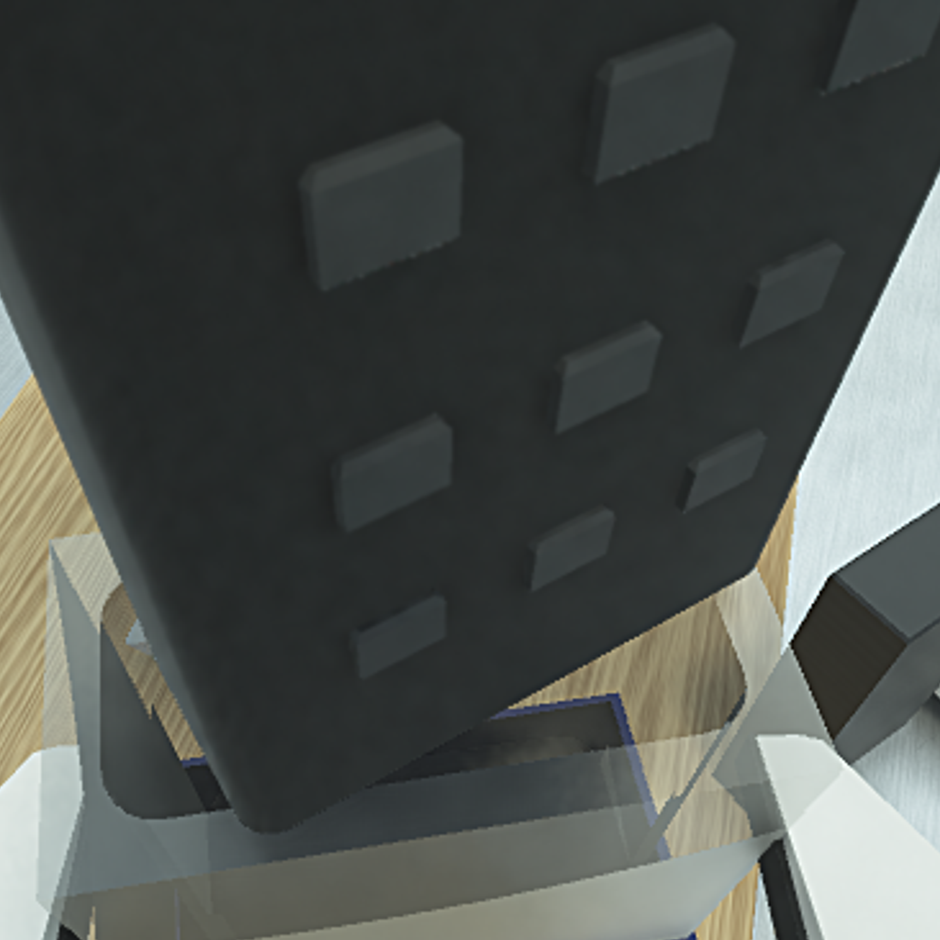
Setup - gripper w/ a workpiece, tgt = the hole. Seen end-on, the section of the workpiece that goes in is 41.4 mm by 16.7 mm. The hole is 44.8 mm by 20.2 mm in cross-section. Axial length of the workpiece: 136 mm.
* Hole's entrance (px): [414, 645]
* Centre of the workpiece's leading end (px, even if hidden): [466, 610]
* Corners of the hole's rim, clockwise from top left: [100, 574], [673, 493], [764, 724], [100, 829]
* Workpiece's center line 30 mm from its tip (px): [490, 251]
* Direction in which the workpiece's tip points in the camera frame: [0.02, 0.57, 0.82]
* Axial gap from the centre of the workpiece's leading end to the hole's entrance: 2.1 mm
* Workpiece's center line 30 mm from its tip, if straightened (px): [494, 266]
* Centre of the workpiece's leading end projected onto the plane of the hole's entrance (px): [464, 625]

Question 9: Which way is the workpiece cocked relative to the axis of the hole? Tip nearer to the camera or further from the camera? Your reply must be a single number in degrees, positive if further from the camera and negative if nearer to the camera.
-2

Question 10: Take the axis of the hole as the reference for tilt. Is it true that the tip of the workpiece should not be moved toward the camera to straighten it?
Yes

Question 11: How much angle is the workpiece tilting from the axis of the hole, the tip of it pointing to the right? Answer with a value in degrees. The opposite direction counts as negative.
0

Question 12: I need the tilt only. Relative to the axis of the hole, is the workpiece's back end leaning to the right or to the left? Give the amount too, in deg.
0°

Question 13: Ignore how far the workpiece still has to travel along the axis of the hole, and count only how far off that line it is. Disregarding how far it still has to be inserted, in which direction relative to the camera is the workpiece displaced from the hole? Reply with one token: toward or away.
away

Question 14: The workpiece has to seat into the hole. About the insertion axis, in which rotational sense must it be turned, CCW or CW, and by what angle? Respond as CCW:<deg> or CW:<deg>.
CW:21

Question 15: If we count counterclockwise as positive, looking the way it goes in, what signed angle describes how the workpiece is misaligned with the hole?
21°
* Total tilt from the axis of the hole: 2°
